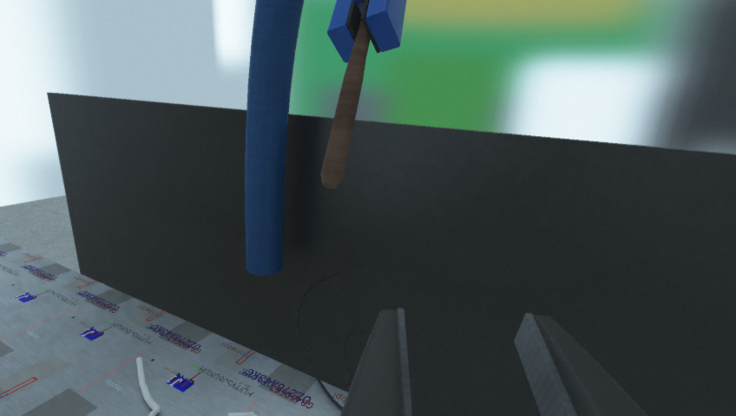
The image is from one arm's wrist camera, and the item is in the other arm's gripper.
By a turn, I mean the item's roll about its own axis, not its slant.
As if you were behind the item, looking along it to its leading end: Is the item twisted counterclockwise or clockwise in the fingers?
Counterclockwise
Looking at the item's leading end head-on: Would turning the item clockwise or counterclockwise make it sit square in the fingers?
Counterclockwise
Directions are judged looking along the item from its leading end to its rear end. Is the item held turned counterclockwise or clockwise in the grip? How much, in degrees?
Clockwise, 22°
